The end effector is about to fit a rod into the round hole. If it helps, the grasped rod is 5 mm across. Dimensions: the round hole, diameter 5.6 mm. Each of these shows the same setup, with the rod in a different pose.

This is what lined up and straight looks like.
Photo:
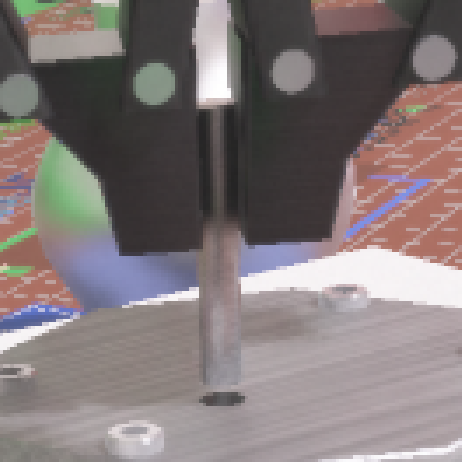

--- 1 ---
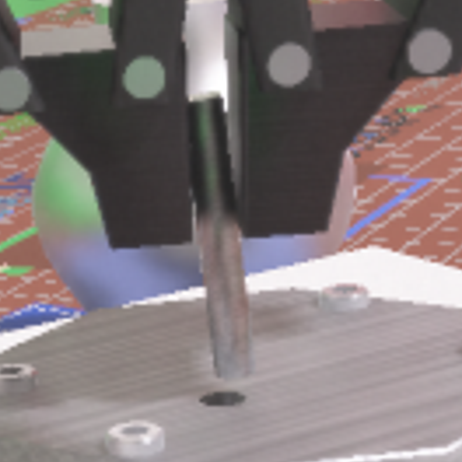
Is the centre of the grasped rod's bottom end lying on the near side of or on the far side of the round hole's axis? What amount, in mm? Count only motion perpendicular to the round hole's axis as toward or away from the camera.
1.1 mm to the far side
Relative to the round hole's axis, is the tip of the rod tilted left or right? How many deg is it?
5° right
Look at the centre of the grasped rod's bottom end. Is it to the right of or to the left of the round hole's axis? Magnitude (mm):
1.6 mm right
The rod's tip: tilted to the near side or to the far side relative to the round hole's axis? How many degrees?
2° to the near side
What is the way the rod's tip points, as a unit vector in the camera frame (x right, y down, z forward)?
[0.19, 0.92, 0.33]

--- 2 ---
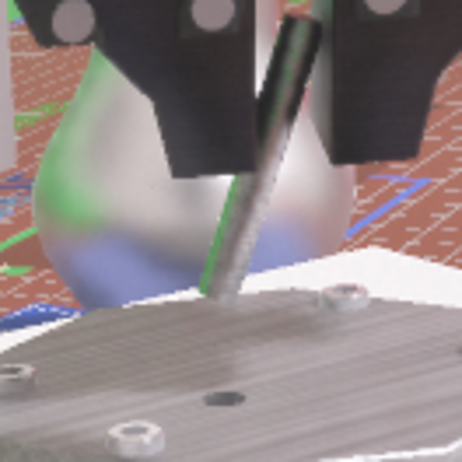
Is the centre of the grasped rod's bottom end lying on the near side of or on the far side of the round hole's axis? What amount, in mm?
2.1 mm to the far side
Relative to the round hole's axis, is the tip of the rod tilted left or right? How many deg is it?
19° left
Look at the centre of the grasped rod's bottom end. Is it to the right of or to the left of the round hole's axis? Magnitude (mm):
0.3 mm left
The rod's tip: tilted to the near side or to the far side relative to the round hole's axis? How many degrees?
0°
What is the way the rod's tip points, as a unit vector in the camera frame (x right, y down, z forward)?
[-0.21, 0.88, 0.42]

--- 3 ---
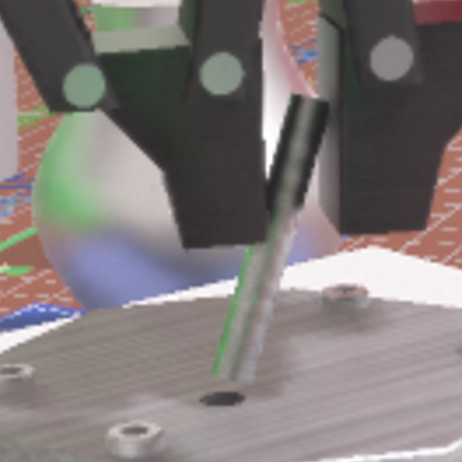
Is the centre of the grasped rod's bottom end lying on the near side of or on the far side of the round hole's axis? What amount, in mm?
2.2 mm to the near side
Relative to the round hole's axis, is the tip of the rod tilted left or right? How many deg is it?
17° left
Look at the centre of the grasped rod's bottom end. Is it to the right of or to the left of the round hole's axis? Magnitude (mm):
1.1 mm right
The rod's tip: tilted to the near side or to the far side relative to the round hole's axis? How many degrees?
8° to the near side
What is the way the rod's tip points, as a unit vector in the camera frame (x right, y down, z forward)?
[-0.21, 0.93, 0.30]

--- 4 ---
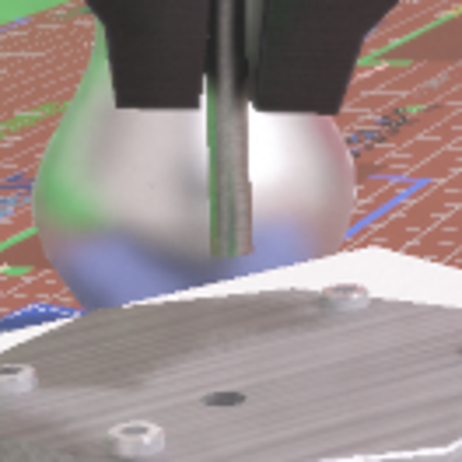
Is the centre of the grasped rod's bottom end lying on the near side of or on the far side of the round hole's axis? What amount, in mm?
1.1 mm to the far side
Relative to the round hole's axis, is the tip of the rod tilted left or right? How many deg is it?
0°
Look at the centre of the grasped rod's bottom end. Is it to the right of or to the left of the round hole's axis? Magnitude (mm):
1.6 mm right
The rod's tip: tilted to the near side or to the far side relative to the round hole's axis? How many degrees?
8° to the near side
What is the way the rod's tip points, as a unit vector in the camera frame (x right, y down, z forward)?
[0.08, 0.96, 0.25]

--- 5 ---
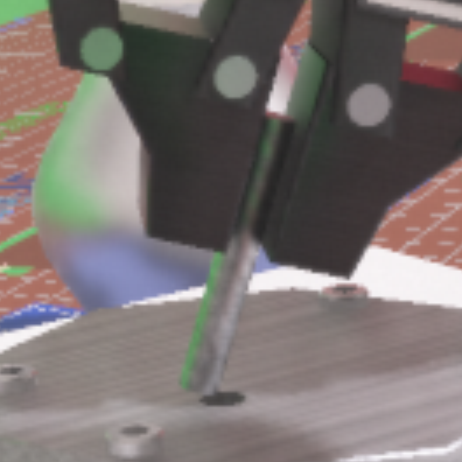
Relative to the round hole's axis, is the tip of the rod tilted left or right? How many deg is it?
17° left
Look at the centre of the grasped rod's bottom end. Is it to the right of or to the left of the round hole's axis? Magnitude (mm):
2.9 mm left
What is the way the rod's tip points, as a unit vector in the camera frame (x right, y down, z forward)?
[-0.19, 0.90, 0.39]

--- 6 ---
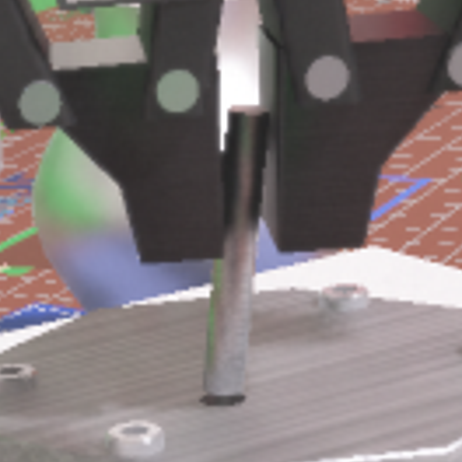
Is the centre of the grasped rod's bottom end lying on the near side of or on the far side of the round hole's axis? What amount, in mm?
1.5 mm to the near side
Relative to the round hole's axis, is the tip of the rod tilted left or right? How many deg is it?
6° left
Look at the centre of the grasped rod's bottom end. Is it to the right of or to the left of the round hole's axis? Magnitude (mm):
0.0 mm
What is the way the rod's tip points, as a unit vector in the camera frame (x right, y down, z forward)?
[-0.01, 0.92, 0.40]

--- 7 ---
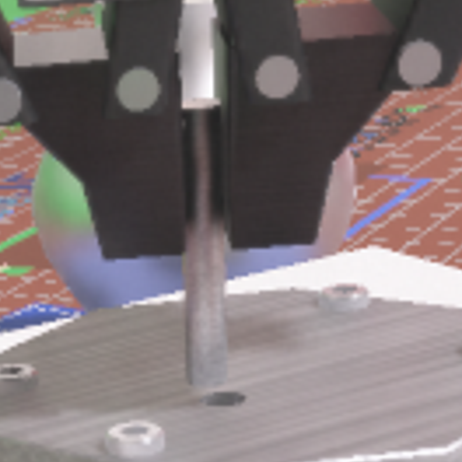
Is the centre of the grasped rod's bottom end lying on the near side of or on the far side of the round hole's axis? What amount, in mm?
1.0 mm to the near side
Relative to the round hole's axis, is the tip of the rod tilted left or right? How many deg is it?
0°
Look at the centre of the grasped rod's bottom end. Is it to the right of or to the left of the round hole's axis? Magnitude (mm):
1.9 mm left
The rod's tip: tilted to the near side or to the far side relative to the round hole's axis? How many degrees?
2° to the far side
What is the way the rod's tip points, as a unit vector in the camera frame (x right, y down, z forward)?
[0.11, 0.90, 0.41]
